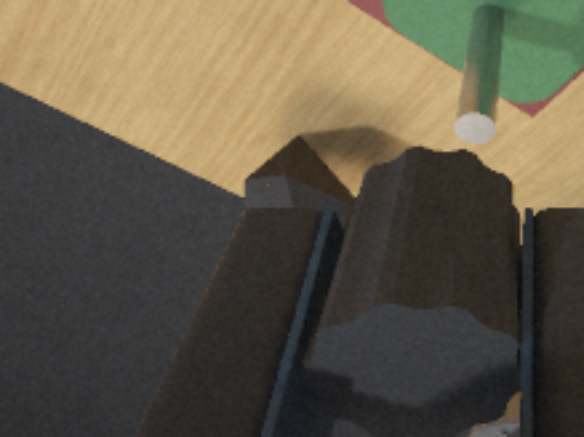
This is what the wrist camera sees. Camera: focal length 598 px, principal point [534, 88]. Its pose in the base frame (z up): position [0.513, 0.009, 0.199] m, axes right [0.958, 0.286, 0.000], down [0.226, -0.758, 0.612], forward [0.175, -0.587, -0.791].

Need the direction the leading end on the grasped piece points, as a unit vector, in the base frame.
[-0.02, -0.14, -0.99]
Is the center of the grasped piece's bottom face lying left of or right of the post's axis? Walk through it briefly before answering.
Leading end at [437, 212], post at [475, 129]
Gap along the axis ≈ 23.5 mm
Pushed straight on, it lands at [456, 94]
Its miss has a component of 22.9 px left
Scale that way ≈ 6.34 px/mm
Offset = 22.9 / 6.34 = 3.6 mm
Answer: left
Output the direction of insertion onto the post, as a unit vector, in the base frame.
[0.00, 0.00, -1.00]
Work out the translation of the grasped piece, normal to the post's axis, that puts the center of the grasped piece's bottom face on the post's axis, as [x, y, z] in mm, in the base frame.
[4.3, -6.2, 0.0]
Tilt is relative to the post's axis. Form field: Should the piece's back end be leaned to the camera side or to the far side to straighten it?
The back end should be leaned 8° to the far side.
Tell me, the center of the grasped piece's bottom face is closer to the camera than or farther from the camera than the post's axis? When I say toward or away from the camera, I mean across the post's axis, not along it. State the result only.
closer
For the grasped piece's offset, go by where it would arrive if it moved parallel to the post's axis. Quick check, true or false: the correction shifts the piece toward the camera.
False
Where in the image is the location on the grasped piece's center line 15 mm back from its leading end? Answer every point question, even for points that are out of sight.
[424, 313]
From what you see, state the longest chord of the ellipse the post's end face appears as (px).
42
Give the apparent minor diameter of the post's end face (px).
31
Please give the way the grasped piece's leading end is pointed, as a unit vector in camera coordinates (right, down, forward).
[-0.06, -0.51, 0.86]
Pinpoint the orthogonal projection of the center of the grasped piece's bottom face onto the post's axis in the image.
[460, 248]
